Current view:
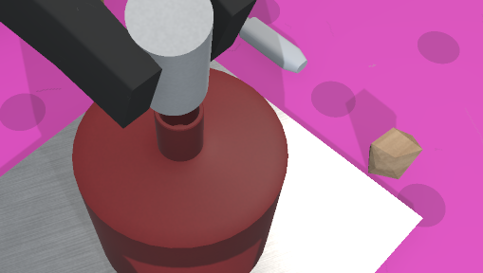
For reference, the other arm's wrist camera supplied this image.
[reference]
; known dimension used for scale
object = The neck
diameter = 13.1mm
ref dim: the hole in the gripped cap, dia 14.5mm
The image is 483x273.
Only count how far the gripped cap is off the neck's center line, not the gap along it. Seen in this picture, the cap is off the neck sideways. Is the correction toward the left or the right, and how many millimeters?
Toward the right, 1 mm
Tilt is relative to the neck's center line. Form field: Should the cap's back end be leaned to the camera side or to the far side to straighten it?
The back end should be leaned 14° to the far side.
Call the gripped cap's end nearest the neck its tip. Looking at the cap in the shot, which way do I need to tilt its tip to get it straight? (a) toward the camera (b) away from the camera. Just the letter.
a
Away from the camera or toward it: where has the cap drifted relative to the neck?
Away from it
